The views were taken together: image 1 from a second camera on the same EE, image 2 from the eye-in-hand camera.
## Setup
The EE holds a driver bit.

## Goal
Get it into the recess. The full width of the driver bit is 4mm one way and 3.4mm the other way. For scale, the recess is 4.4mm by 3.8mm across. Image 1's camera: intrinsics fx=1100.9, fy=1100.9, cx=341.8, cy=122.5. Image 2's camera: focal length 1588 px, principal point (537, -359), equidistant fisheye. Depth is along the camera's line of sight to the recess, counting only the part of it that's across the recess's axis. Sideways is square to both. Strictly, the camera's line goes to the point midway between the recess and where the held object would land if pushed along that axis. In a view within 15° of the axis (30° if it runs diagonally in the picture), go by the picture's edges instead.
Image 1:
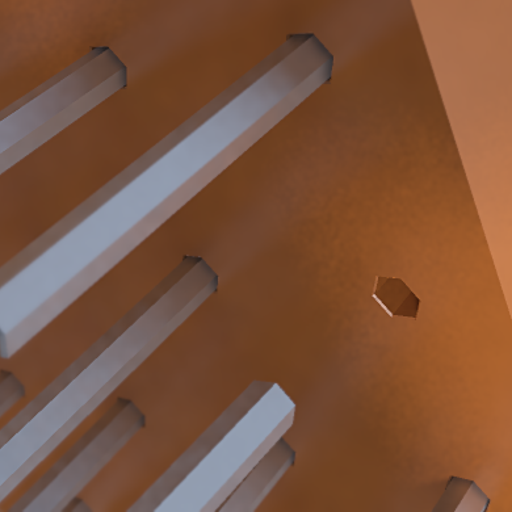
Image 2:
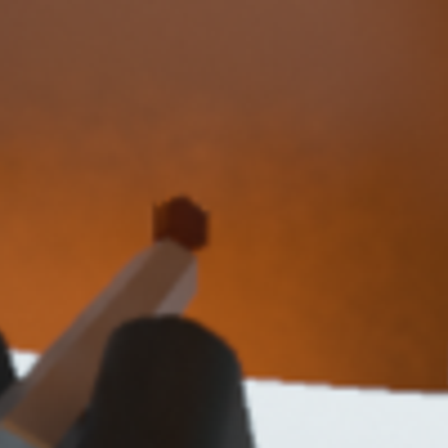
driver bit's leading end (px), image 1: (275, 399)
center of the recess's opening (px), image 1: (395, 298)
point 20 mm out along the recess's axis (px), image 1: (245, 481)
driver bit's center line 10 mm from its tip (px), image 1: (181, 500)
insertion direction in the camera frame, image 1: [0.54, -0.50, 0.68]
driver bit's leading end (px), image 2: (167, 271)
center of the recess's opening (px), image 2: (179, 226)
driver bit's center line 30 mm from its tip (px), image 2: (43, 426)
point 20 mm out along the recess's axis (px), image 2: (98, 281)
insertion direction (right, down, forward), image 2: [0.00, 0.21, 0.98]
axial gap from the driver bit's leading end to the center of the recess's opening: 15 mm
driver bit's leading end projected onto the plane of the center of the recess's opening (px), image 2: (219, 230)
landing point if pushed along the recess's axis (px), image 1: (386, 270)
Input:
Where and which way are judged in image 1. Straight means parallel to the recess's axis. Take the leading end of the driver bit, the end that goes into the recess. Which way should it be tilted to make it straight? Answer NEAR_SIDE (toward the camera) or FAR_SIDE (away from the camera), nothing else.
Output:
NEAR_SIDE
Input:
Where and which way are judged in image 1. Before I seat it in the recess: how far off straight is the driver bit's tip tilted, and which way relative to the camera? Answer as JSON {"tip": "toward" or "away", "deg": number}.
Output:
{"tip": "away", "deg": 3}
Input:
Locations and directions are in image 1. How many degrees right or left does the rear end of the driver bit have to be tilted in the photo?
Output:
2° right.
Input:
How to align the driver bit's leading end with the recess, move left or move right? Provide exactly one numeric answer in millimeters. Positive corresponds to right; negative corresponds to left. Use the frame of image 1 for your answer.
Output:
2
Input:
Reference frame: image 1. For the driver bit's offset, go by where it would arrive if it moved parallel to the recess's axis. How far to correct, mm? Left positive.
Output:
-2 mm
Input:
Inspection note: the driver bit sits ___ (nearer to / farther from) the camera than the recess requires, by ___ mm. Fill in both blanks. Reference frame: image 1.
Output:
Nearer to, 2 mm
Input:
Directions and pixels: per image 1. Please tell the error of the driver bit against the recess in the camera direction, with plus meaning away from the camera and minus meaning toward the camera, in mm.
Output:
-2 mm
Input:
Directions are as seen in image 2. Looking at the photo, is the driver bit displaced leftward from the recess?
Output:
No
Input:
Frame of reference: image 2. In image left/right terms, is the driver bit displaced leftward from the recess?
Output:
No
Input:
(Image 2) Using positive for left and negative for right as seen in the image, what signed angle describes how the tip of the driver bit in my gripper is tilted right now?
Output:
4°
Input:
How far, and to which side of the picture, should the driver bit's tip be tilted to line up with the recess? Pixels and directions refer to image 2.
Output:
4° to the right
